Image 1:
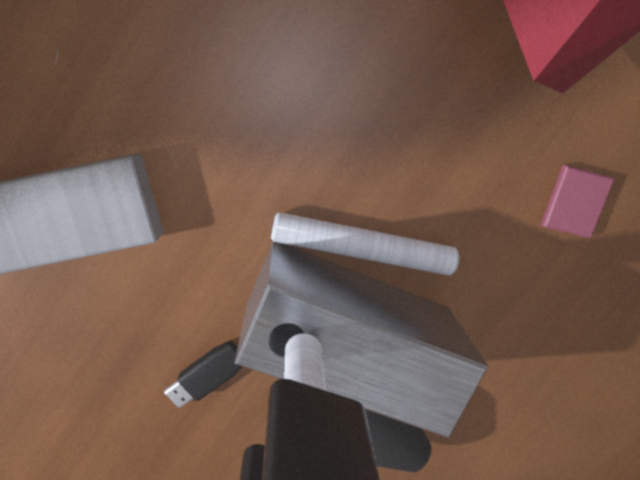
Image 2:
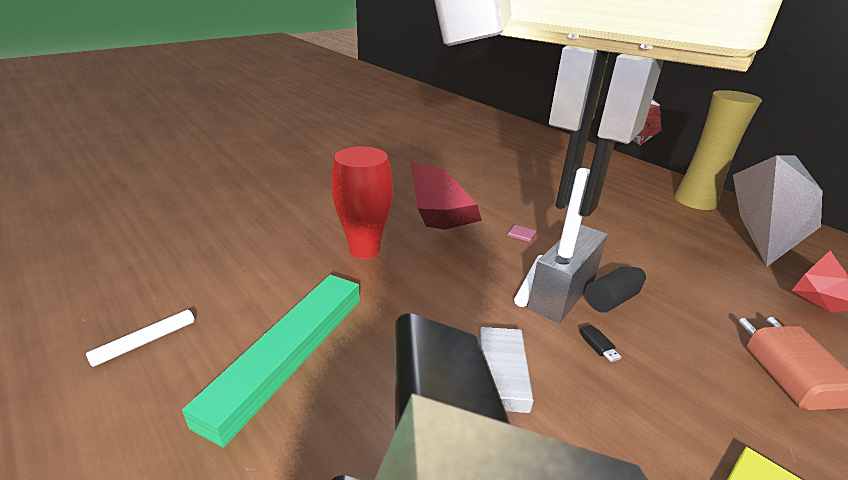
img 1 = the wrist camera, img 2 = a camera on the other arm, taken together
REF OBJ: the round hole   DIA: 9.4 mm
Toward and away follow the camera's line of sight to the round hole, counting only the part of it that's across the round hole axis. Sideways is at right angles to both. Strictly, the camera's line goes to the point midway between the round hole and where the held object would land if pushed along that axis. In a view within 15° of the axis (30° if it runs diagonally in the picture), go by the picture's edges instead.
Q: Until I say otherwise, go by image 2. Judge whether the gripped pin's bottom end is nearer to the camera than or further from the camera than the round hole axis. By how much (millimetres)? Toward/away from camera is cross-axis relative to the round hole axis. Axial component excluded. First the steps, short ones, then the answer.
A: Image 2: tip at [564, 254], round hole at [562, 260]
Image 1: tip at [303, 348], round hole at [288, 340]
Let g be the gap along the axis, d the offset away from image 2's camera, and s the offset to the right in image 2
s ≈ 0.9 mm
In image 2 it looks 3.7 mm out along the axis: 0.84 g + 0.54 d = 3.7
In image 1 it looks 3.9 mm across the axis (right is positive): 1.0 d - 0.08 s = 3.9
Solving: g = 1.9 mm, d = 4.0 mm
Answer: further, 4.0 mm

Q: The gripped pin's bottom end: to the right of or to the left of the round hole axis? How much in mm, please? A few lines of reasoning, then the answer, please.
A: Tip at [564, 254], round hole at [562, 260]
Gap along the axis ≈ 1.8 mm
Pushed straight in, it lands at [564, 257]
Its miss has a component of 1.5 px to the right
Scale that way ≈ 1.65 px/mm
Offset = 1.5 / 1.65 = 0.9 mm
Answer: right, 0.9 mm

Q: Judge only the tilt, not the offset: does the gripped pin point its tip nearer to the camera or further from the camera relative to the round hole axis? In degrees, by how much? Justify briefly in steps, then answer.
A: Tip at [564, 254]
50 mm back along its center line: [582, 183]
If it were straight, that would be at [582, 183]
The difference has a component of 0.0 px nearer to the camera
At about 0.71 px/mm, that's 0.0 / 0.71 = 0.0 mm
Its tail end leans asin(0.0 / 50) = 0° that way
Answer: 0 deg

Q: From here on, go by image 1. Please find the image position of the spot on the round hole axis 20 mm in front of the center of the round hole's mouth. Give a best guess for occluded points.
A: [287, 382]

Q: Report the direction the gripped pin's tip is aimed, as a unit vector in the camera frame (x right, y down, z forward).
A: [-0.05, -0.28, 0.96]

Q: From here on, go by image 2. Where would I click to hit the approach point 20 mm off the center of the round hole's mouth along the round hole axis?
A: [568, 233]

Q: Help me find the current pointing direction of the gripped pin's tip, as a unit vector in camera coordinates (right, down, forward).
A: [-0.03, 0.83, 0.56]

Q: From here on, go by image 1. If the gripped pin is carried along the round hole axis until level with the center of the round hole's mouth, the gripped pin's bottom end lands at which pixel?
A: [303, 345]
